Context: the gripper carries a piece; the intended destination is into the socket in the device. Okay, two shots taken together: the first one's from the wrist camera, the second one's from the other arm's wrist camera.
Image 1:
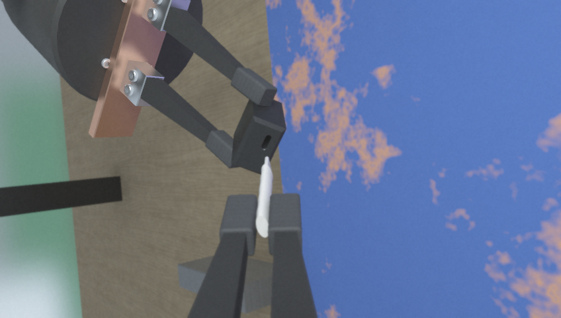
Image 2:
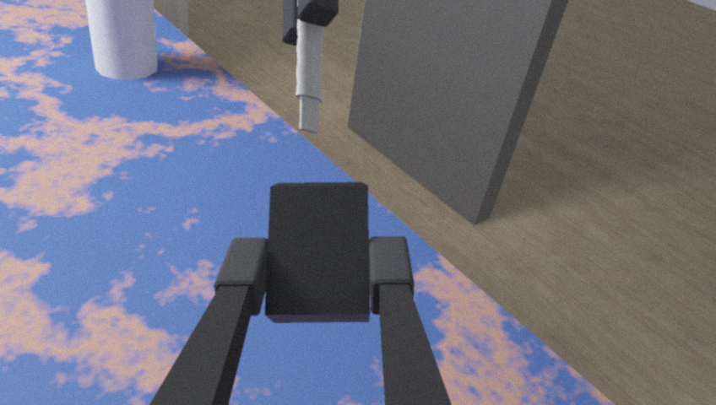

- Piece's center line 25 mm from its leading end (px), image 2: (310, 41)
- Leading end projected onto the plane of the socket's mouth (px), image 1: (266, 142)

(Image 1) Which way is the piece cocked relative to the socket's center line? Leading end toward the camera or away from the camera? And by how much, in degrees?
Away, 2.1°
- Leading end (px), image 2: (308, 131)
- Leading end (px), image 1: (268, 163)
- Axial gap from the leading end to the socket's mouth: 16.5 mm
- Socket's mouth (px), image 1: (266, 142)
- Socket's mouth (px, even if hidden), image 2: (307, 193)
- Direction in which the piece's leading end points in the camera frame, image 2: [0.01, 0.97, -0.25]

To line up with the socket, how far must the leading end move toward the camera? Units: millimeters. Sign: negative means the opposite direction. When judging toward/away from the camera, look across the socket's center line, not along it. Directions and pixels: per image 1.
0.1

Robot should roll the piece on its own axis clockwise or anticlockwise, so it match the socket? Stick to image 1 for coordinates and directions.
clockwise

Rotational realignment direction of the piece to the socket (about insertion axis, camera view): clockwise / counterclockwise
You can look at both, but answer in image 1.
clockwise
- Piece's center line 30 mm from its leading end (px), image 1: (264, 209)
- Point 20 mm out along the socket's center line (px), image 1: (268, 167)
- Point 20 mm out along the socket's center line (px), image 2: (309, 118)
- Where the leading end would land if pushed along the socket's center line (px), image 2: (307, 193)

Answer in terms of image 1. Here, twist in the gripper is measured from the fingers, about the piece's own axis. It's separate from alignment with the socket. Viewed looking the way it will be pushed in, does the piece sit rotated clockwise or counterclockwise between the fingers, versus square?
counterclockwise

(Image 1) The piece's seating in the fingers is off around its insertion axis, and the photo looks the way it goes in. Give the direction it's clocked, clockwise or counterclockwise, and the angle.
counterclockwise, 9.4°

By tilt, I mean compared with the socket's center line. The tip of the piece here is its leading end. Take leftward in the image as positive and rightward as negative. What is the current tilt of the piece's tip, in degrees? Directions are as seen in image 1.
-4.0°

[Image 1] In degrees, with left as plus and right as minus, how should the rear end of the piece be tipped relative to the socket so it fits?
-4.0°

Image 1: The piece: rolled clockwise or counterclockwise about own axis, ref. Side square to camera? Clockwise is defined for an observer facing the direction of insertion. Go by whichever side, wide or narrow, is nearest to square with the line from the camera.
Counterclockwise
